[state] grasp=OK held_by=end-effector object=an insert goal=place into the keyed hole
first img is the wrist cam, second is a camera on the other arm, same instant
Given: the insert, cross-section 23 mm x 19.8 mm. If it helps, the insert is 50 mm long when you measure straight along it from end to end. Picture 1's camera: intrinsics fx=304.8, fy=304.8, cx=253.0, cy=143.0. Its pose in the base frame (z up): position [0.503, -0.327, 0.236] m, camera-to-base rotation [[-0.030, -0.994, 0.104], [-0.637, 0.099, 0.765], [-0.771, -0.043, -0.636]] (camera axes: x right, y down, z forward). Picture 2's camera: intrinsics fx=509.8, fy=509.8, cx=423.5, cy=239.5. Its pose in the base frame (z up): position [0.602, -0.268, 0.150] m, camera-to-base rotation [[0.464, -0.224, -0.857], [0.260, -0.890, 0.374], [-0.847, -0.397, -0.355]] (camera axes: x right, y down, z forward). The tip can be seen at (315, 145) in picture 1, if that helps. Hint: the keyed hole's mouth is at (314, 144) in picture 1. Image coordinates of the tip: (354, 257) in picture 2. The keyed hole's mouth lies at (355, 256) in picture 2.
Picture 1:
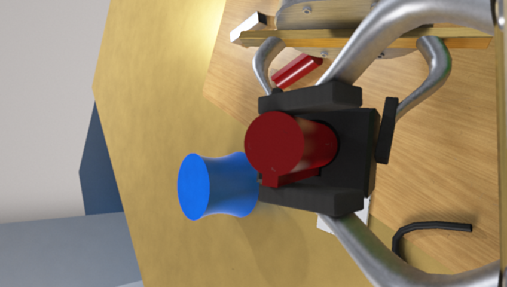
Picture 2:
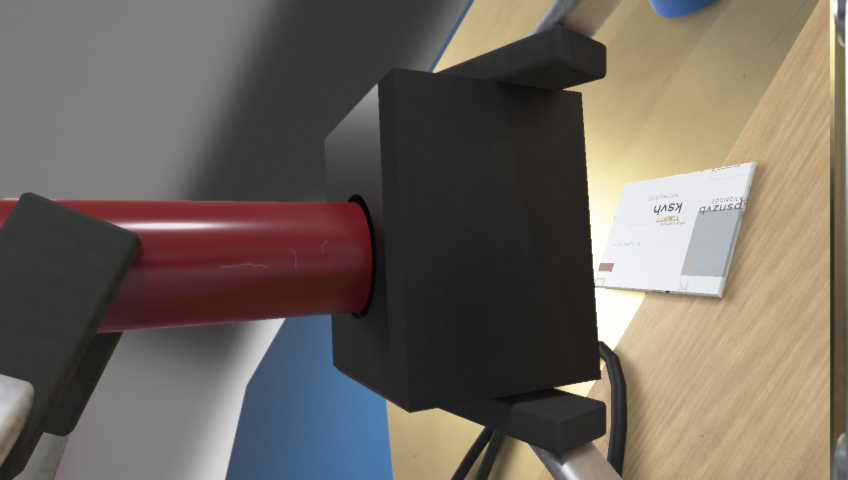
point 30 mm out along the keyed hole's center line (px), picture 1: (293, 143)
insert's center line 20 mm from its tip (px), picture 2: (236, 261)
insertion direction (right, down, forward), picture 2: [0.91, -0.02, 0.42]
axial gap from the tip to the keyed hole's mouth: 0.2 mm
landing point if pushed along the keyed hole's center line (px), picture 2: (355, 257)
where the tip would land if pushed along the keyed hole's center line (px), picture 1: (315, 145)
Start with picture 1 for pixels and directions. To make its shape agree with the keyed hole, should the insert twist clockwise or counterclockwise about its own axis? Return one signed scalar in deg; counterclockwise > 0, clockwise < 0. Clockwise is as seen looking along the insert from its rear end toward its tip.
0
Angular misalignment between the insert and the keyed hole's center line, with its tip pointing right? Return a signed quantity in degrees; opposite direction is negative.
0
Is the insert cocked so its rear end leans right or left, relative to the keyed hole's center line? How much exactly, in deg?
0 deg
